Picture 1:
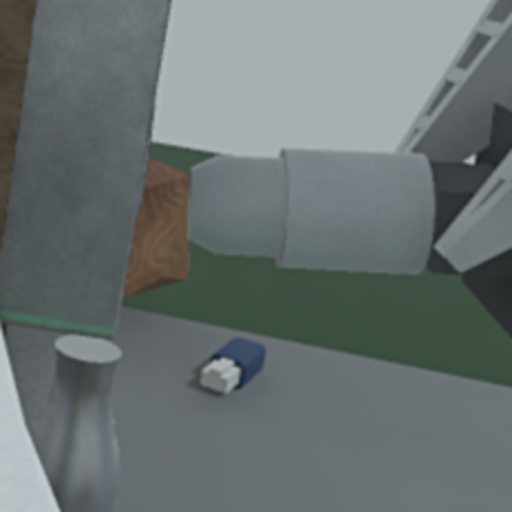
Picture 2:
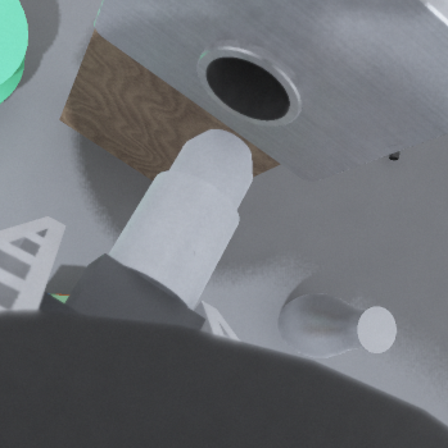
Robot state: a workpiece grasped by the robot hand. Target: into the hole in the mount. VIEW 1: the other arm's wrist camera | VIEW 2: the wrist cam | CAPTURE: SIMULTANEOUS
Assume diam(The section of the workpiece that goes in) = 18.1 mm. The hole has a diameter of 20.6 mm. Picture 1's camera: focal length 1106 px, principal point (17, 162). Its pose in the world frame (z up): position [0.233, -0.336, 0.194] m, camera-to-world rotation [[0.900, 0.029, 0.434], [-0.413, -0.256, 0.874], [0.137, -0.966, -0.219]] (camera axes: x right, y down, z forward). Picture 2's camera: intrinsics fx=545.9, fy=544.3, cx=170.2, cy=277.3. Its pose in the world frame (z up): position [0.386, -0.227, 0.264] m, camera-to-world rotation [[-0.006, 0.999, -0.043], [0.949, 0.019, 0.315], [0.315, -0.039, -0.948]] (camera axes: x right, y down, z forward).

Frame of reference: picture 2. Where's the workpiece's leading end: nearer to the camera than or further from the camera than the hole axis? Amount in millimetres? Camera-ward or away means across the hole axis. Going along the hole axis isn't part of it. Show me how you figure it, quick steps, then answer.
Picture 2: tip at (226, 148), hole at (247, 90)
Picture 1: tip at (189, 203), hole at (144, 152)
Let g be the gap along the axis, d the offset away from picture 2's camera, and s the offset to the right in picture 2
s ≈ 2.3 mm
In picture 2 it looks 13.5 mm out along the axis: 0.86 g + 0.52 d - 0.01 s = 13.5
In picture 1 it looks 8.0 mm across the axis (down is positive): 0.91 d - 0.41 s = 8.0
Solving: g = 9.8 mm, d = 9.8 mm
=> 9.8 mm further
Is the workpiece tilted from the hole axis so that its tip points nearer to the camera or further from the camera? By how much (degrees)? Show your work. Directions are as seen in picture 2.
Tip at (226, 148)
30 mm back along its center line: (168, 251)
If it were straight, that would be at (167, 256)
The difference has a component of 3.8 px nearer to the camera
At about 1.0 px/mm, that's 3.8 / 1.0 = 3.8 mm
Its rear end leans asin(3.8 / 30) = 7° that way, so its tip points further from the camera
=> 7° further
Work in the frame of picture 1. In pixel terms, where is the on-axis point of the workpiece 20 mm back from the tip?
(301, 208)
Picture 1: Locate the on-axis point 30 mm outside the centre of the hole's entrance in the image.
(313, 177)
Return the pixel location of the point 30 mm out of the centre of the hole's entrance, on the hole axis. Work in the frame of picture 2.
(185, 203)
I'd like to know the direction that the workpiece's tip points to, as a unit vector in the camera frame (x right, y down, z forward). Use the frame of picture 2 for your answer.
[0.46, -0.83, 0.31]
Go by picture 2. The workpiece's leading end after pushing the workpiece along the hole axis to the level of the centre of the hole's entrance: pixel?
(244, 115)
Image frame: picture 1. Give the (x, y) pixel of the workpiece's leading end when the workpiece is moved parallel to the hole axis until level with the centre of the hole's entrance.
(135, 195)
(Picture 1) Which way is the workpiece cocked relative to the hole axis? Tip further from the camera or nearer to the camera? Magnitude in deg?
4° further
